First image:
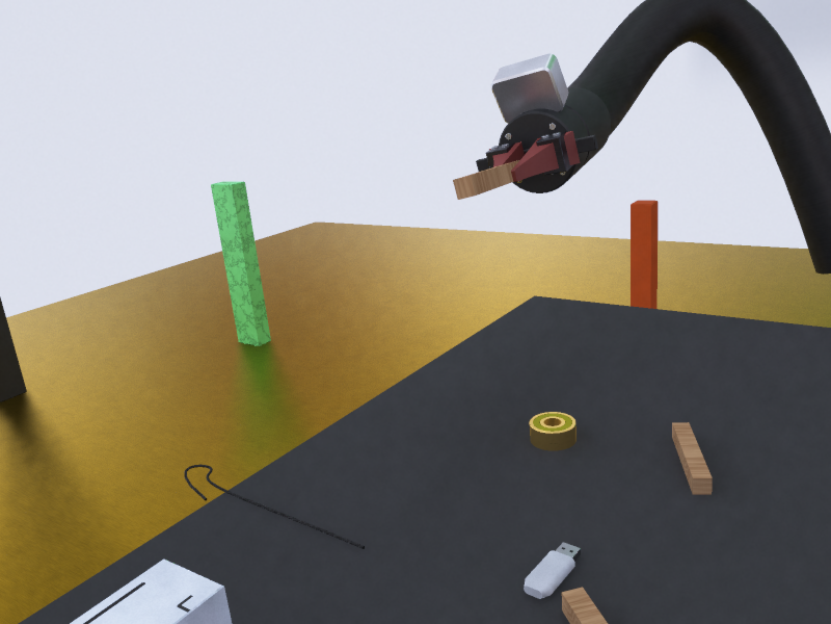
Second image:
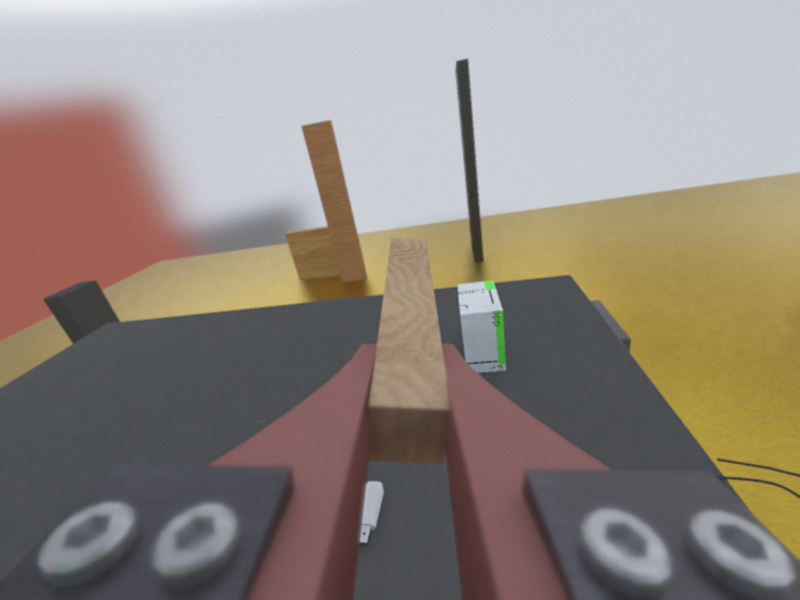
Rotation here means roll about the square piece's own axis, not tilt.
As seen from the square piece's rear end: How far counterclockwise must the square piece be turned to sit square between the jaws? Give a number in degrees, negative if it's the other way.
3
